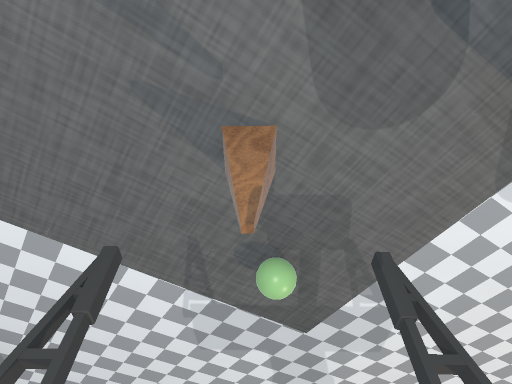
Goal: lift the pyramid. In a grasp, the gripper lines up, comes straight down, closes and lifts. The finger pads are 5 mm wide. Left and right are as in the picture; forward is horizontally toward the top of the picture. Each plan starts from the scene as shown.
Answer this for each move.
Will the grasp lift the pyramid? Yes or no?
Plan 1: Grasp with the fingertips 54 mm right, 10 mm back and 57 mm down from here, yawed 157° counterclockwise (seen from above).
No
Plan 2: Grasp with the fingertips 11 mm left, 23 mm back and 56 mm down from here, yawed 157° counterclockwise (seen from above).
No
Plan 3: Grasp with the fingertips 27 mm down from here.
Yes
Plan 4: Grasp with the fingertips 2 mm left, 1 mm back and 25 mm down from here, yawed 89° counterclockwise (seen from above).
Yes
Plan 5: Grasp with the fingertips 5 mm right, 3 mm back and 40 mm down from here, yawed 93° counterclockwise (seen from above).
Yes
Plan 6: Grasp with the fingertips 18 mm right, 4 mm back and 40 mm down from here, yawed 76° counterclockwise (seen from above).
No
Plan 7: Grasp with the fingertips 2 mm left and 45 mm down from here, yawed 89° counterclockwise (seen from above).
Yes
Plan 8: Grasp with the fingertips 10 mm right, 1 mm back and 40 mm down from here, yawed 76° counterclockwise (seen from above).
No
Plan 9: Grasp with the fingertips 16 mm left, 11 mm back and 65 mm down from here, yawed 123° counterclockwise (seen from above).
No
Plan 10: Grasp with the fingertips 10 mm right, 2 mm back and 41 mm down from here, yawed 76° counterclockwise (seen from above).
No
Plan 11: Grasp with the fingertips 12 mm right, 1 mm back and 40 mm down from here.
Yes
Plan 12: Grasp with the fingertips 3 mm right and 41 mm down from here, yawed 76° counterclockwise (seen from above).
Yes
